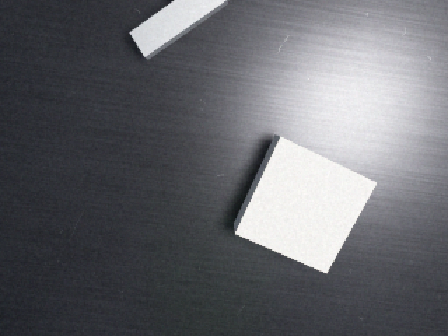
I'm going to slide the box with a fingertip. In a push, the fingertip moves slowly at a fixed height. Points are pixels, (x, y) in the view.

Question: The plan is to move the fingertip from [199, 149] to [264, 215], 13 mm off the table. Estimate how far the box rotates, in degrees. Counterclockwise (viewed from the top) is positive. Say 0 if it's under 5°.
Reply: 21
